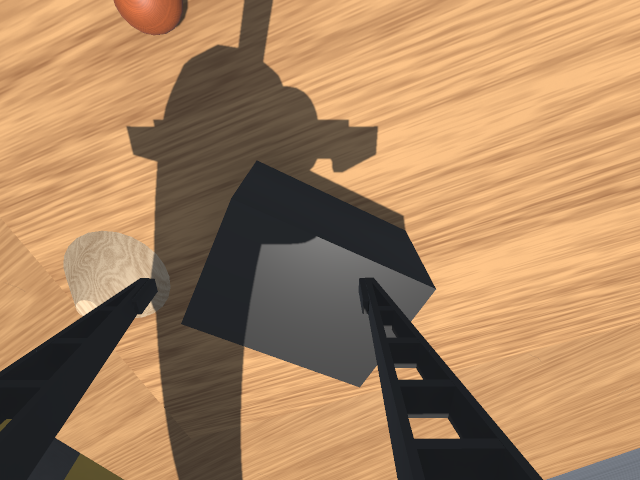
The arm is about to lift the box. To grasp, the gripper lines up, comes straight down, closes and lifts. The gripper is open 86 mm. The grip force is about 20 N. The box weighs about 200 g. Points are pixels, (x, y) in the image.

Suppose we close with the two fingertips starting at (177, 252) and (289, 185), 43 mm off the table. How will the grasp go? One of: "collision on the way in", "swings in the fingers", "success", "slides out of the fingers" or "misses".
slides out of the fingers
